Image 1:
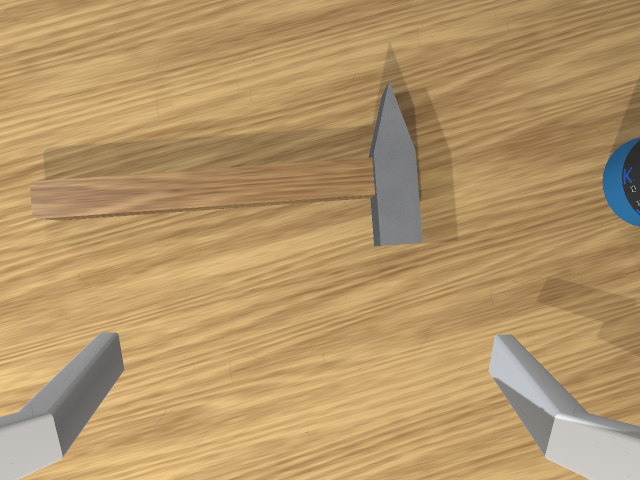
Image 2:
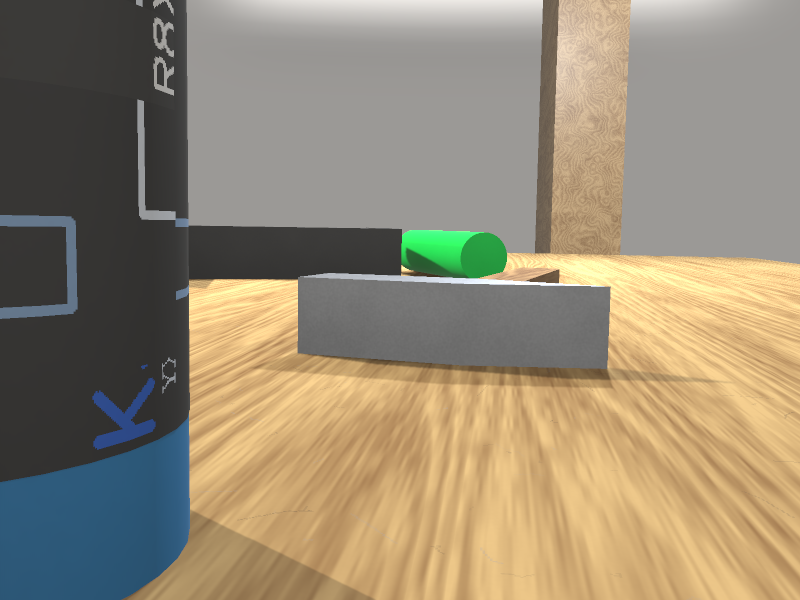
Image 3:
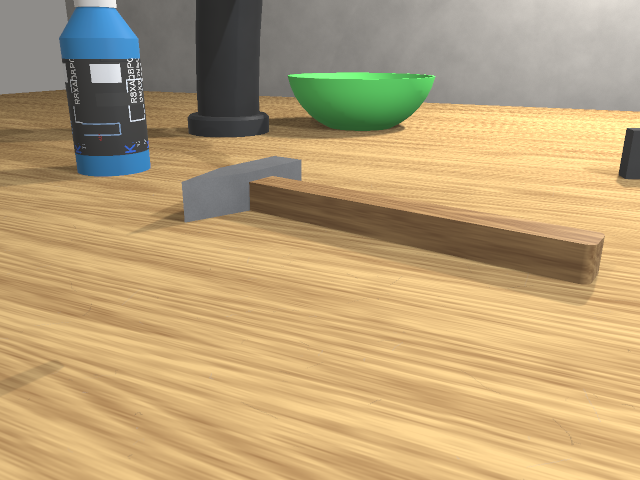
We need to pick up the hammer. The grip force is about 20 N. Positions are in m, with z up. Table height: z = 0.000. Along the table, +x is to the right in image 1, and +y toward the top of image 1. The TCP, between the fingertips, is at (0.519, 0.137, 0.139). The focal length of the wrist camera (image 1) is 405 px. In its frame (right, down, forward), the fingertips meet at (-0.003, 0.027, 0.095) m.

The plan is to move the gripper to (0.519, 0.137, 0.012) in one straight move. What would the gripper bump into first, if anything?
Nothing
